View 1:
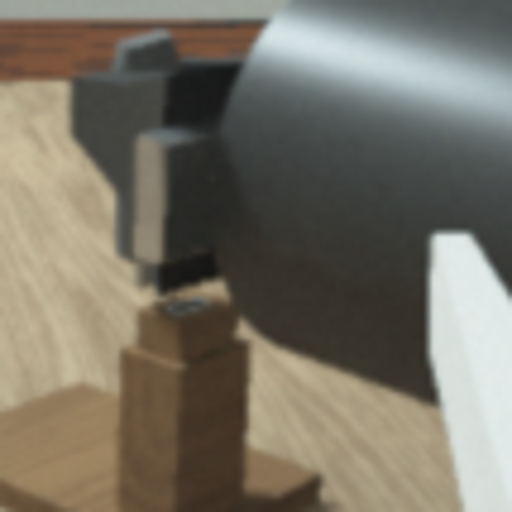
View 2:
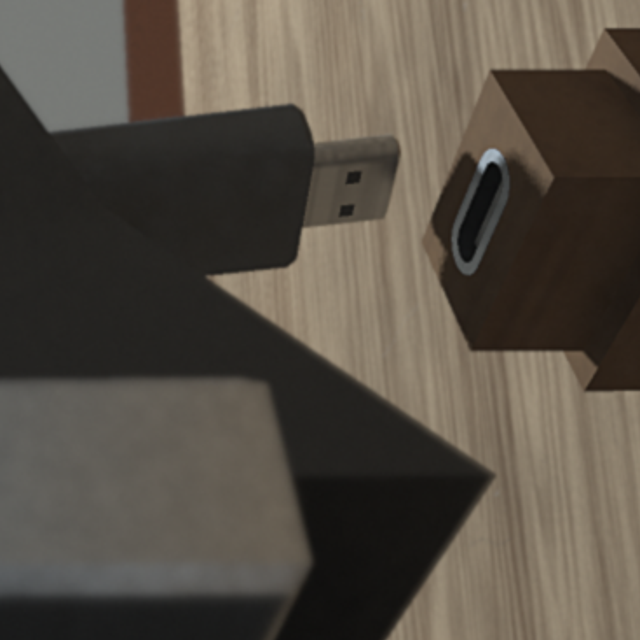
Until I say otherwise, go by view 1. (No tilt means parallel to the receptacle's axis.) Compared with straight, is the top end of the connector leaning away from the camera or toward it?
Toward
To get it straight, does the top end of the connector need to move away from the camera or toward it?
Away
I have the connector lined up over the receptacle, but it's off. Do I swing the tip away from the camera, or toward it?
Toward the camera.
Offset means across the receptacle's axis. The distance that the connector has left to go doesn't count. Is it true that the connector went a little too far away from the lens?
Yes
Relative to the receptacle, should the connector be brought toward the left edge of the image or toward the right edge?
It should be brought toward the right edge.
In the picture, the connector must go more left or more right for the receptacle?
More right
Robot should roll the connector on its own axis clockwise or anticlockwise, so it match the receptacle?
anticlockwise
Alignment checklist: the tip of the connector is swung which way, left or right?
right
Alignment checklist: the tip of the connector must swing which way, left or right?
left
